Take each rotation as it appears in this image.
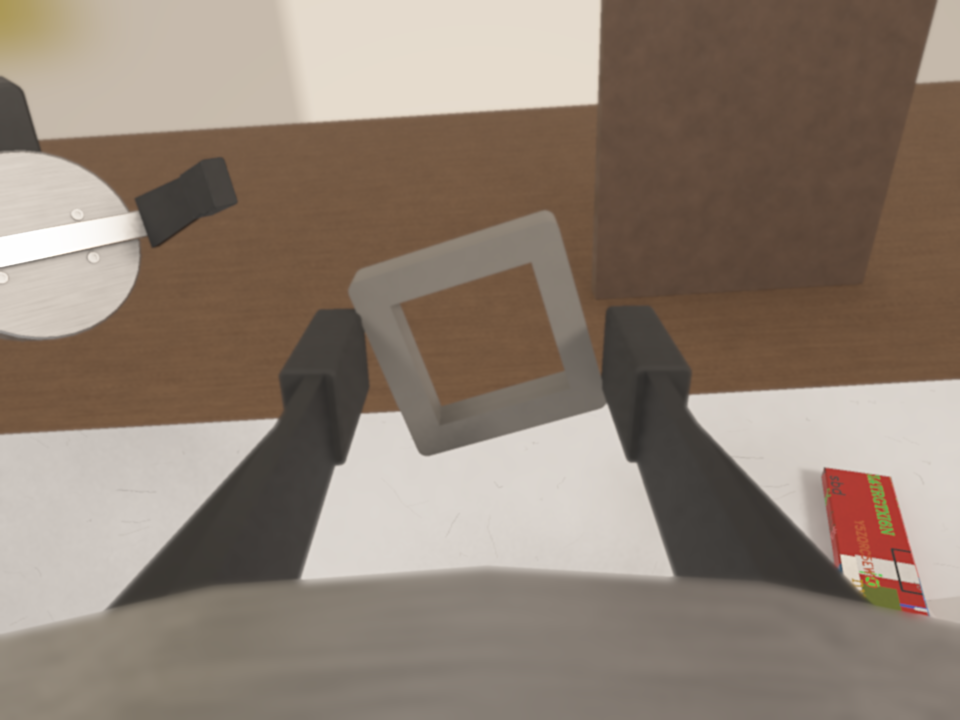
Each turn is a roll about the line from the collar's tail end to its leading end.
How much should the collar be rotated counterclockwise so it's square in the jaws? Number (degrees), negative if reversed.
-17
